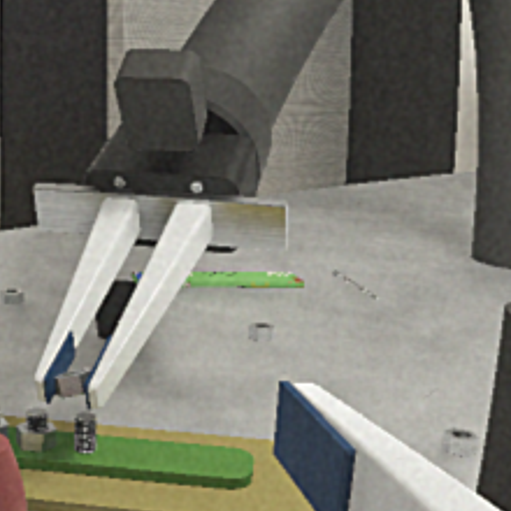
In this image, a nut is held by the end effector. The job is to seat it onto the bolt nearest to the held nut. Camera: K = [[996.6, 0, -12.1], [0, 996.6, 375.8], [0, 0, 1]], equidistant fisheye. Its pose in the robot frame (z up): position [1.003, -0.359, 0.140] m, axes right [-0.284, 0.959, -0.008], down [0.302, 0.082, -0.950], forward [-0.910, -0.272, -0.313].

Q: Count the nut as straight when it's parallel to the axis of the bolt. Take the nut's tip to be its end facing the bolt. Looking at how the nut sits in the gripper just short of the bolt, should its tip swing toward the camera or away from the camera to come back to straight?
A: Its tip should swing 9° away from the camera.
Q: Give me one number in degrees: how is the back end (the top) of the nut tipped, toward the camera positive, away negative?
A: -9°
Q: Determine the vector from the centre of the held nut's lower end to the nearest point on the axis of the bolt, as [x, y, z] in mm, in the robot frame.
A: [-1.2, 3.2, 0.0]
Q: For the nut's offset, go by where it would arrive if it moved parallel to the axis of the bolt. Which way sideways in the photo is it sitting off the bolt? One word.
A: left
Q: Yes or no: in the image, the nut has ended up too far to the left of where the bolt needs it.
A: Yes
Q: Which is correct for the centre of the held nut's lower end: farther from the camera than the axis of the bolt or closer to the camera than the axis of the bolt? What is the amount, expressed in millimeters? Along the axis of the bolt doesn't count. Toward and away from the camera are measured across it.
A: Unclear from this view: probably between 8.0 mm closer and 2.0 mm farther. A closer look or another angle would help.
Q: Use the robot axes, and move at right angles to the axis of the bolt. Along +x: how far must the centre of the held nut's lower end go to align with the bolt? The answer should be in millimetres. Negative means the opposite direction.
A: -1.2
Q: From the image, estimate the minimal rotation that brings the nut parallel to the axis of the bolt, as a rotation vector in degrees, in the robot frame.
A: [-16, 6, 0]
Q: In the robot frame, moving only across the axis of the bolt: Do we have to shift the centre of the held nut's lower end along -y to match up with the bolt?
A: no
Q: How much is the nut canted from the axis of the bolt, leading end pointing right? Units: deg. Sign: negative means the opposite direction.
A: 14
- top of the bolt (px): (85, 415)
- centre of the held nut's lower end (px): (76, 392)
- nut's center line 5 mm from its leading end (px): (73, 378)
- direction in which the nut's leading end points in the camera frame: [0.23, 0.96, 0.13]
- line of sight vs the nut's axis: 81 degrees
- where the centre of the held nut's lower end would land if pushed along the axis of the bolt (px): (76, 416)
